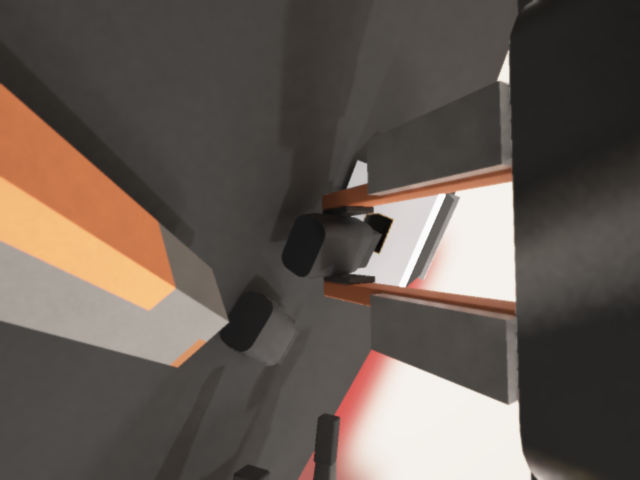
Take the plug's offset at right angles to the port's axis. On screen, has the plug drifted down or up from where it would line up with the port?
Down

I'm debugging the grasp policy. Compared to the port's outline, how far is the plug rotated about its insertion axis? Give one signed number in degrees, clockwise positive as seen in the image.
4°

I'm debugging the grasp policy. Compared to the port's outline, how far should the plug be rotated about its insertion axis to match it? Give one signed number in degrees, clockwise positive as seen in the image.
-4°

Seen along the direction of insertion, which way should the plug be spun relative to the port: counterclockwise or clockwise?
It should be spun counterclockwise.

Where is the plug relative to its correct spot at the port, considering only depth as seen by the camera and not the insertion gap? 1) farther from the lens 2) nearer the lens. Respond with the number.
1

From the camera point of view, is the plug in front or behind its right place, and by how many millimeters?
Behind, 2.4 mm

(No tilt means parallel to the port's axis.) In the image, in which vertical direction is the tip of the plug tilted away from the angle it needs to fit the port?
Down

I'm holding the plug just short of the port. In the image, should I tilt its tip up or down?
Up

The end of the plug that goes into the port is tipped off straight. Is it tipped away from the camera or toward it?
toward
